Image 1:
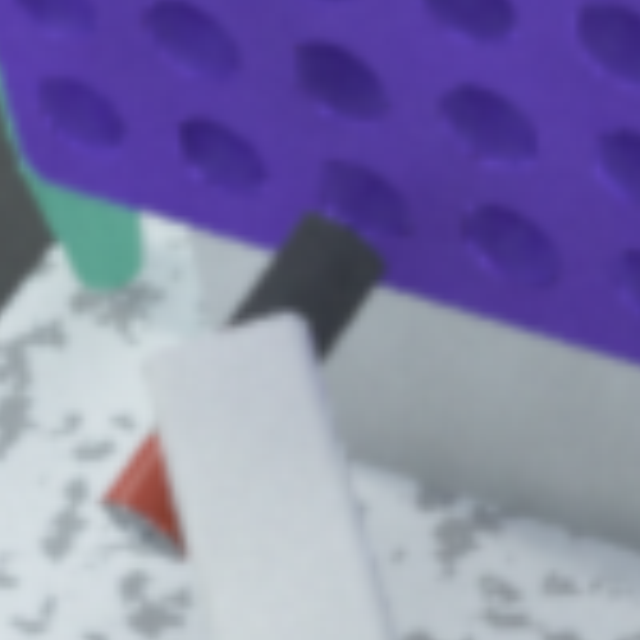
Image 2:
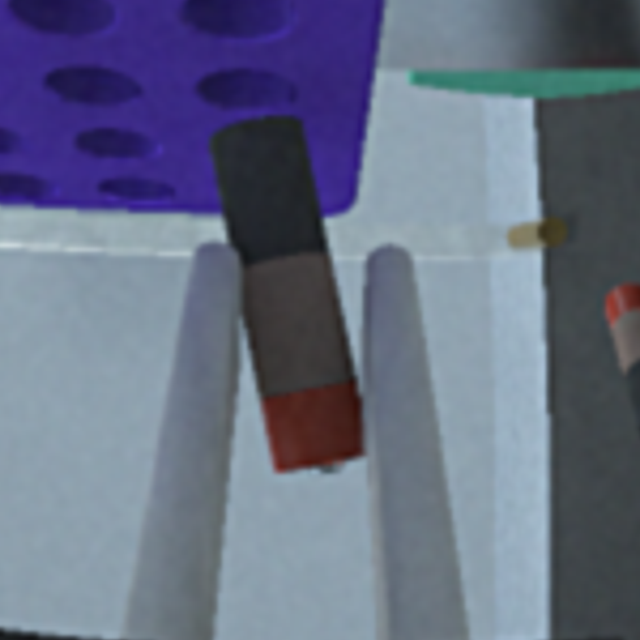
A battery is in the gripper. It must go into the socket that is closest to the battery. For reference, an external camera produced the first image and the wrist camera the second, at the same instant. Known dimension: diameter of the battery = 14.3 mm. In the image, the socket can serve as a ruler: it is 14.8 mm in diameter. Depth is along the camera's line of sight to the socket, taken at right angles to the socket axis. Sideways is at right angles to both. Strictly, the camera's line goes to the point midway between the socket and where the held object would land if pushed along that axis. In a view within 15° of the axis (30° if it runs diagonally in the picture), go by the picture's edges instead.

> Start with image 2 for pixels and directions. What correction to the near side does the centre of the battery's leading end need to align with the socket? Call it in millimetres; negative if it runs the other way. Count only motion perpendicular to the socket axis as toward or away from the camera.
-1
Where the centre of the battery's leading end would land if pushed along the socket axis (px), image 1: (368, 210)
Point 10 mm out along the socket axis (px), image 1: (328, 251)
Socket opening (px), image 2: (246, 92)
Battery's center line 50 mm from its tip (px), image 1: (141, 532)
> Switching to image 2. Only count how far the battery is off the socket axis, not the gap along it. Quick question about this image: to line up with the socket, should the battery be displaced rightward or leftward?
It should be displaced leftward.
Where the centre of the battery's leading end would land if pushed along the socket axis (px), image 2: (256, 91)
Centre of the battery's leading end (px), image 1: (346, 241)
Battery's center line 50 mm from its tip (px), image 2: (324, 464)
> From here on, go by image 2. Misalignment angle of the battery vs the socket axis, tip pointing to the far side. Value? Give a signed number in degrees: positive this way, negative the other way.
-6.8
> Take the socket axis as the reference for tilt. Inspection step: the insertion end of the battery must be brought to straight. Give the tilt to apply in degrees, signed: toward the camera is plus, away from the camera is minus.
-6.8°
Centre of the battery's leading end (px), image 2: (255, 129)
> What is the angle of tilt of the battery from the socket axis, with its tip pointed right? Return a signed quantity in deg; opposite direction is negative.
-13.0
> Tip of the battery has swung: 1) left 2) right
1
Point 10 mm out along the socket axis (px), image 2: (243, 153)
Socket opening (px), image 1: (363, 202)
